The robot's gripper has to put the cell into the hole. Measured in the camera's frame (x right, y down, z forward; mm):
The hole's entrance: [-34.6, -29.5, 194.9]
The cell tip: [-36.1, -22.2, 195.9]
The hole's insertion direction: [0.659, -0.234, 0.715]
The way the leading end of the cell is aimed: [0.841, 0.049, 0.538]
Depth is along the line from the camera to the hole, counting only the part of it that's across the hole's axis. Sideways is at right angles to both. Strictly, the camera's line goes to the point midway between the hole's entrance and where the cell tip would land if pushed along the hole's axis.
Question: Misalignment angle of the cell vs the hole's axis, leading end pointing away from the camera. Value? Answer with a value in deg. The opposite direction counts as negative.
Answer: -15
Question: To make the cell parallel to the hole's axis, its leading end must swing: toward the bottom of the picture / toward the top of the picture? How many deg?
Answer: Up, 16°
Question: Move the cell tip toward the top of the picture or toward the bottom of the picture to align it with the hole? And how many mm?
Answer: Up, 6.9 mm
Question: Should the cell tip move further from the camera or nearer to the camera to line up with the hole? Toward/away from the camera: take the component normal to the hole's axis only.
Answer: Nearer
